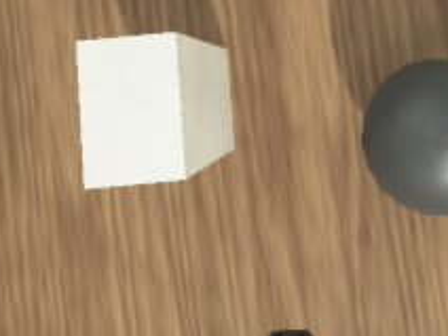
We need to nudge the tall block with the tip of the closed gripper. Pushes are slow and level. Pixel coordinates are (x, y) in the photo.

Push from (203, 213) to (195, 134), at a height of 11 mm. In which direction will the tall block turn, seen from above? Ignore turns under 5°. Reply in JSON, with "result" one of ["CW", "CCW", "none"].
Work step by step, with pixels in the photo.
In the photo, it goes mostly up.
The center of mass is at (170, 104). Projected to the push's height, it's at (192, 102).
The push's line passes through the center of mass.
Pushing up, through the center of mass, slides it with almost no turn.
Answer: {"result": "none"}
